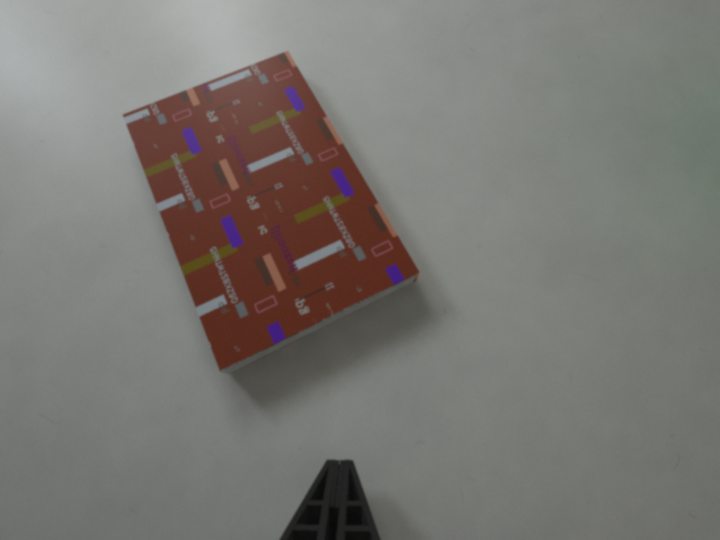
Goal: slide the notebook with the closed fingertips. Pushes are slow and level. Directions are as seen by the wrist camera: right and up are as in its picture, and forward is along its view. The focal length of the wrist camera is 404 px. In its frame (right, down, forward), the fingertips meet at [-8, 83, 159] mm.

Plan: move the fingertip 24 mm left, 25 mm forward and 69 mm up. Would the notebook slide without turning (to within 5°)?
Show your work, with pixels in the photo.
The push goes from [339, 479] to [289, 300].
In the photo, it goes mostly up.
The center of mass is at [262, 193].
The push's line passes through the center of mass.
Pushing up, through the center of mass, slides it with almost no turn.
Answer: Yes.
